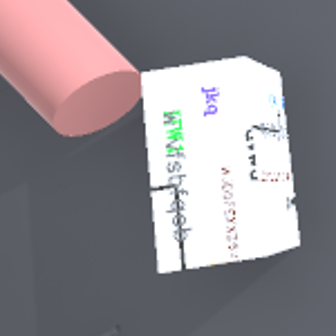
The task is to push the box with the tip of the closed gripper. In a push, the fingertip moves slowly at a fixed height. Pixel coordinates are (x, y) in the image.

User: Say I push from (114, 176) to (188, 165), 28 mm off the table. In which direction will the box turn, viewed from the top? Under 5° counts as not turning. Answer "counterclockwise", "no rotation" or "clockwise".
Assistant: no rotation
